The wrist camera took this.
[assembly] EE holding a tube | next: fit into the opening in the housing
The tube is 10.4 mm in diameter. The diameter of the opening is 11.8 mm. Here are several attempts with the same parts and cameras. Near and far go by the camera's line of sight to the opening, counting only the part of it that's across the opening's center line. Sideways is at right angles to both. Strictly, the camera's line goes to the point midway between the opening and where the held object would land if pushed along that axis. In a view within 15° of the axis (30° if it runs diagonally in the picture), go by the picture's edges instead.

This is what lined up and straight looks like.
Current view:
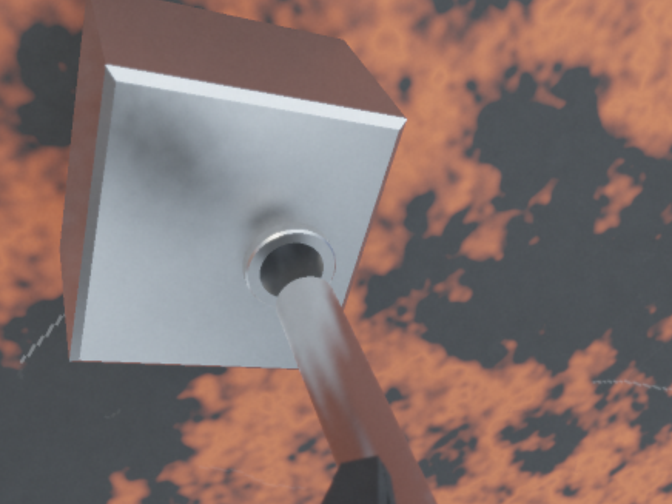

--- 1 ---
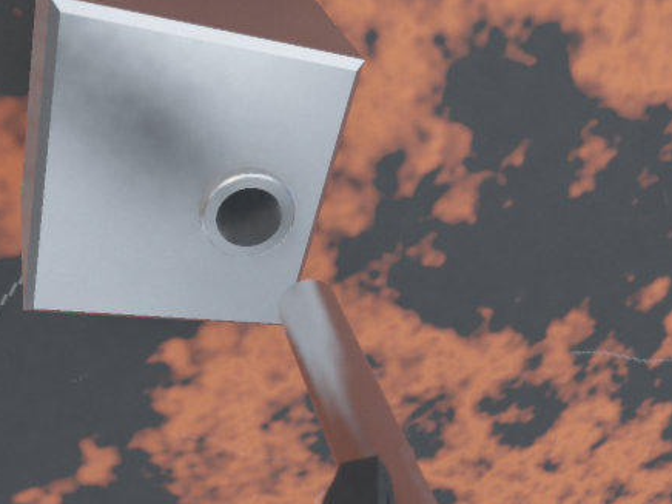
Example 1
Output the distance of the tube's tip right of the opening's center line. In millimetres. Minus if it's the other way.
3.3
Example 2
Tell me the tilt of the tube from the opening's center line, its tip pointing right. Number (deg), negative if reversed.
0
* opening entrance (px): [249, 217]

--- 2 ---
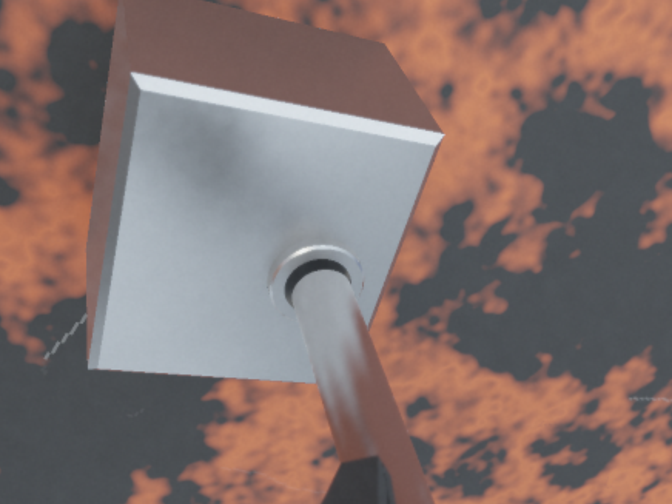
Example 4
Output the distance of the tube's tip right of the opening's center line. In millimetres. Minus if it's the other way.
0.2
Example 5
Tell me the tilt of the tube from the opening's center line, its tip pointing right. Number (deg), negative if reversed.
0
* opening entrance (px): [318, 287]

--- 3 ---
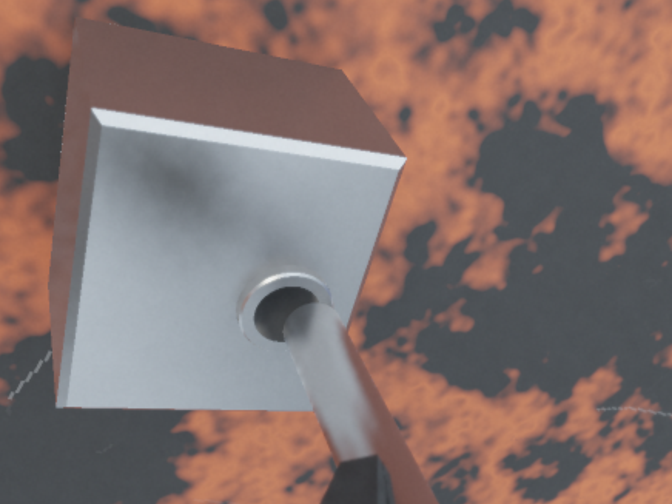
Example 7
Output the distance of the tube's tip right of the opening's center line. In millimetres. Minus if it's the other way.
3.0
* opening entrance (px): [287, 314]

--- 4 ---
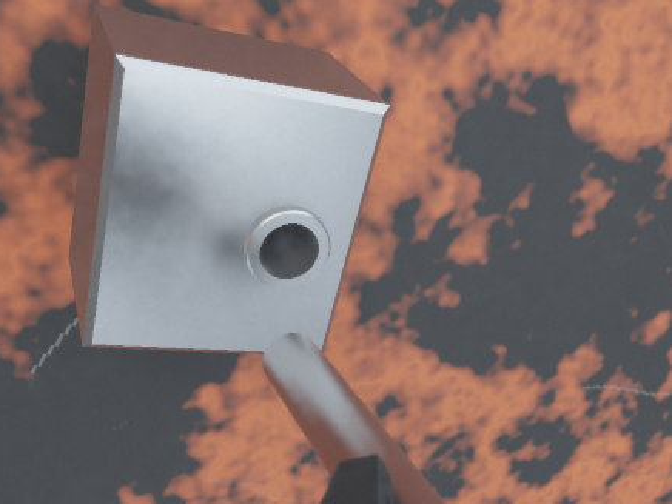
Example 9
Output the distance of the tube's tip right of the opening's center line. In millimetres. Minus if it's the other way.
-9.4
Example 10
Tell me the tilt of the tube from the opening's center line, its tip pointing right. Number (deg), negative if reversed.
-5
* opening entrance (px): [289, 251]

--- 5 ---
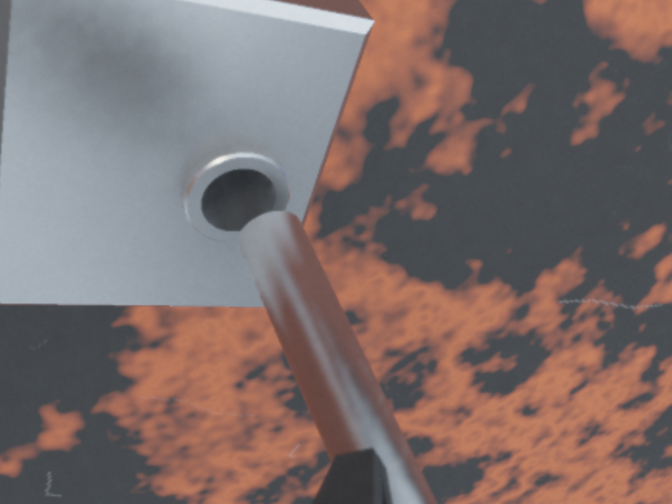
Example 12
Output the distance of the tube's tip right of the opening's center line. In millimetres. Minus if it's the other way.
2.3
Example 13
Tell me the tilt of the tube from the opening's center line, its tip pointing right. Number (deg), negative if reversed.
-1
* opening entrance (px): [238, 200]

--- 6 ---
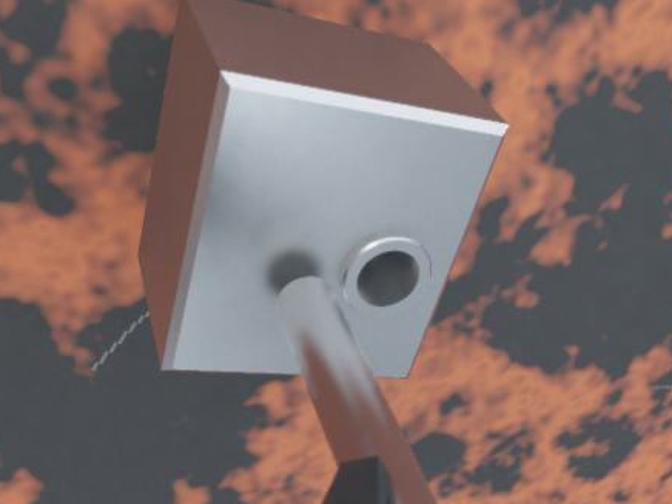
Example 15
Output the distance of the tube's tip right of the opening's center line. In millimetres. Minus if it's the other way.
-14.7
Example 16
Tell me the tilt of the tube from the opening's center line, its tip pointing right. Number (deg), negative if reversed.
0
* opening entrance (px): [388, 279]
